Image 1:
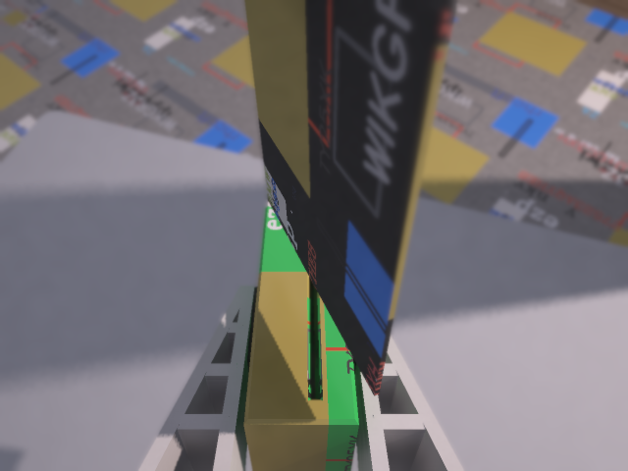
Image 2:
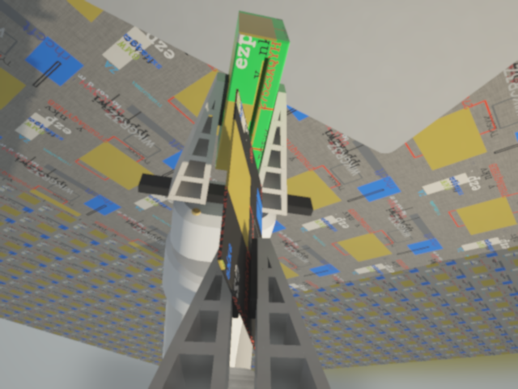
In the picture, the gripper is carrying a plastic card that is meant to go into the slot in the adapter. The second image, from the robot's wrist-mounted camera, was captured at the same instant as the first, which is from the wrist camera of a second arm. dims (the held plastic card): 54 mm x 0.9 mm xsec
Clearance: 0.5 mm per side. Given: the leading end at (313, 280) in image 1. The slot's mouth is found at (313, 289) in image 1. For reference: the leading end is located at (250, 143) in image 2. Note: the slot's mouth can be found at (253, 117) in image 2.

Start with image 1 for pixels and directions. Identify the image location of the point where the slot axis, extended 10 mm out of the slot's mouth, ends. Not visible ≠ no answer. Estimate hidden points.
(313, 259)
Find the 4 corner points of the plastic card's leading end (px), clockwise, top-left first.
(269, 204), (273, 203), (374, 387), (370, 389)
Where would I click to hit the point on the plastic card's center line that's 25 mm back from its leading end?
(311, 189)
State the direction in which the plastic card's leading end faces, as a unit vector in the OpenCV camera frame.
[0.03, 0.69, 0.72]
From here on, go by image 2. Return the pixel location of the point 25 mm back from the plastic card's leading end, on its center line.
(249, 179)
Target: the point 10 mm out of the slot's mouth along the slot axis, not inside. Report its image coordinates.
(254, 127)
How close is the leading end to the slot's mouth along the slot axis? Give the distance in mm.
11.3 mm
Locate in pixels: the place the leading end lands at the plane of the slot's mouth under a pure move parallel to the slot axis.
(250, 130)
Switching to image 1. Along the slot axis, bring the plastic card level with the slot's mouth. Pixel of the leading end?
(312, 314)
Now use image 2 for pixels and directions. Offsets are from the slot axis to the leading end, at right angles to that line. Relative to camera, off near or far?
Far
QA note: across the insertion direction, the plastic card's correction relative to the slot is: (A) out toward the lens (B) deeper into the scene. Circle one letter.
A
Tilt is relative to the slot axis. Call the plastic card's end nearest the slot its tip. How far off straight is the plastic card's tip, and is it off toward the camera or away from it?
4°, toward the camera
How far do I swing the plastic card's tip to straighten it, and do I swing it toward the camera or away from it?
4°, away from the camera
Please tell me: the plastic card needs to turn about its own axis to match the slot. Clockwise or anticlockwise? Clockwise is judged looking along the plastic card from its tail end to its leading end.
clockwise
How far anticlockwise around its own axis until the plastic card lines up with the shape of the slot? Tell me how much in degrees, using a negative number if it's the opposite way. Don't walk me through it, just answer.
-23
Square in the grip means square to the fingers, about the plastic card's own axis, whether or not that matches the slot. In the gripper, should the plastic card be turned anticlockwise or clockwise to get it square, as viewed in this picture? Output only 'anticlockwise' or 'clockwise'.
clockwise
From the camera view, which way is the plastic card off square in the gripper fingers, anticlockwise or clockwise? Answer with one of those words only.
anticlockwise
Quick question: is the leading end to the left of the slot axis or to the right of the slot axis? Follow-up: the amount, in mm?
2.0 mm left
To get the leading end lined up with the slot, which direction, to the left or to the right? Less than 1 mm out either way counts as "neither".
right
